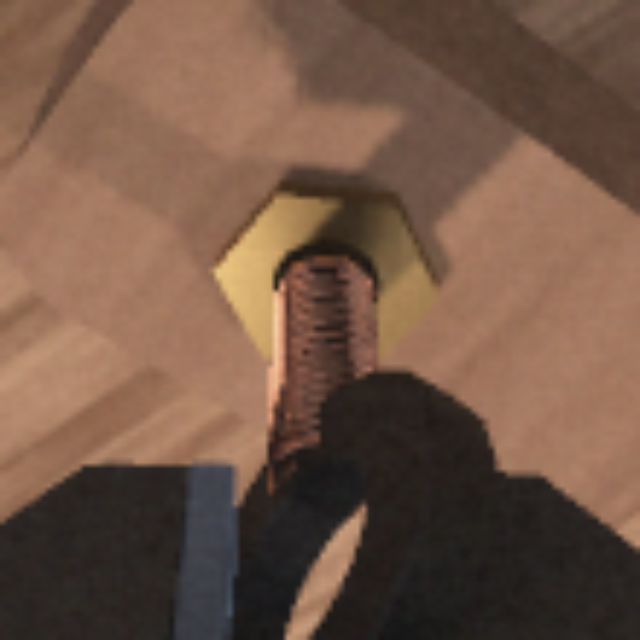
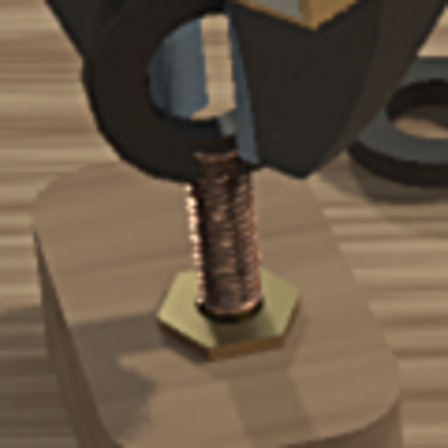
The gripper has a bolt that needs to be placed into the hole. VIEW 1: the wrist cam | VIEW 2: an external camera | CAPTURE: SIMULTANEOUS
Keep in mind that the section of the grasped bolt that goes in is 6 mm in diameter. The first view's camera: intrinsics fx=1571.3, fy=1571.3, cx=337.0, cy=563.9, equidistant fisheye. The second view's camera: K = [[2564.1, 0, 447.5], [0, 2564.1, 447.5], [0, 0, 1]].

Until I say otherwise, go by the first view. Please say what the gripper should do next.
Swing the bolt's rear end 3° left, pivoting on its tip. Then push it straight in.
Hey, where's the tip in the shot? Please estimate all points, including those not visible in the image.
[326, 294]
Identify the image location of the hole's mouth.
[326, 284]
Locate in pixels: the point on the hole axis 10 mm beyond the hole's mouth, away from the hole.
[316, 387]
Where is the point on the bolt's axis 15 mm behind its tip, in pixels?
[323, 459]
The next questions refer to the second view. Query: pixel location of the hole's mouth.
[229, 303]
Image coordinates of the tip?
[230, 295]
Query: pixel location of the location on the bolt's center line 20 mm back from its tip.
[212, 108]
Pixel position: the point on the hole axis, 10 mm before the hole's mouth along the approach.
[224, 214]
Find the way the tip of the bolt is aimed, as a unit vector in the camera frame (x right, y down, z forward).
[0.02, 0.78, 0.63]
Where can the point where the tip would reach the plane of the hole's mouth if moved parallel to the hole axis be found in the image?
[230, 302]
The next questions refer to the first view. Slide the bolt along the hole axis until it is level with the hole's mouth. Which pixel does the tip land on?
[326, 287]
